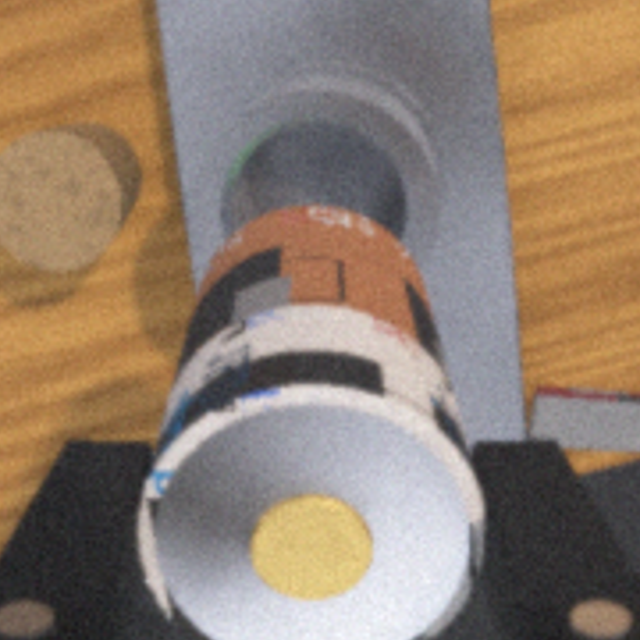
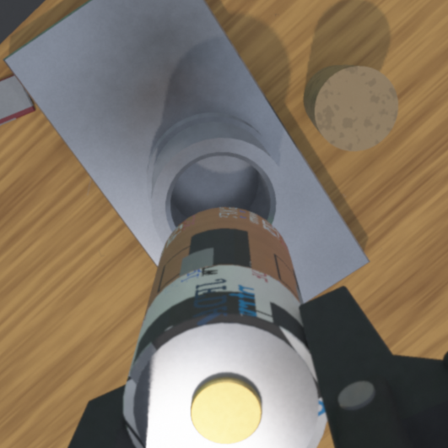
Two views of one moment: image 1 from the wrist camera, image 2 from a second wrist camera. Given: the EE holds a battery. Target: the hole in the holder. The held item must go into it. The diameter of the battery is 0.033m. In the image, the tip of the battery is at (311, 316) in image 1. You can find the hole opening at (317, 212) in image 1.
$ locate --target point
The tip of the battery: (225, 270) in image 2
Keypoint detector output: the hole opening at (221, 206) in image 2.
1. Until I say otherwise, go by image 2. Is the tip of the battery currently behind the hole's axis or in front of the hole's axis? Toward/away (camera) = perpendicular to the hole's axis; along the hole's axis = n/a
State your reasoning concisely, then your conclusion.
Image 2: tip at (225, 270), hole at (221, 206)
Image 1: tip at (311, 316), hole at (317, 212)
Let g be the gap along the axis, d the offset away from image 2's camera, and s the offset to the right in image 2
s ≈ -3.8 mm
In image 2 it looks 15.5 mm out along the axis: 0.3 g + 0.95 d + 0.03 s = 15.5
In image 1 it looks 14.2 mm out along the axis: 0.22 g - 0.97 d + 0.12 s = 14.2
Solving: g = 58.1 mm, d = -1.9 mm
=> in front
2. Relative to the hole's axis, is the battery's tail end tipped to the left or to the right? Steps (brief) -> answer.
Tip at (225, 270)
50 mm back along its center line: (225, 373)
If it were straight, that would be at (253, 379)
The difference has a component of 24.7 px to the left
At about 5.68 px/mm, that's 24.7 / 5.68 = 4.3 mm
Its tail end leans asin(4.3 / 50) = 5° that way, so its tip points to the right
=> left
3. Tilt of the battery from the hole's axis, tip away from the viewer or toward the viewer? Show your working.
Tip at (225, 270)
50 mm back along its center line: (225, 373)
If it were straight, that would be at (253, 379)
The difference has a component of 11.8 px toward the viewer
At about 5.03 px/mm, that's 11.8 / 5.03 = 2.3 mm
Its tail end leans asin(2.3 / 50) = 3° that way, so its tip points away from the viewer
=> away
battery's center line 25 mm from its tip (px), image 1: (311, 389)
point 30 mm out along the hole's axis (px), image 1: (304, 251)
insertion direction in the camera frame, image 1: [0.08, -0.17, 0.98]
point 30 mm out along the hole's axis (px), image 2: (230, 236)
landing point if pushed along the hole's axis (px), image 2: (208, 204)
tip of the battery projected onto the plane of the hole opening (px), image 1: (335, 226)
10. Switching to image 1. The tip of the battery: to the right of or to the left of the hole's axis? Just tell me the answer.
right
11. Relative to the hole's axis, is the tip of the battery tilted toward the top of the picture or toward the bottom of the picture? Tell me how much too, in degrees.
up, 4°
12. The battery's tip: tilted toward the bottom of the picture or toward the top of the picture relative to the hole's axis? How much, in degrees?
up, 4°
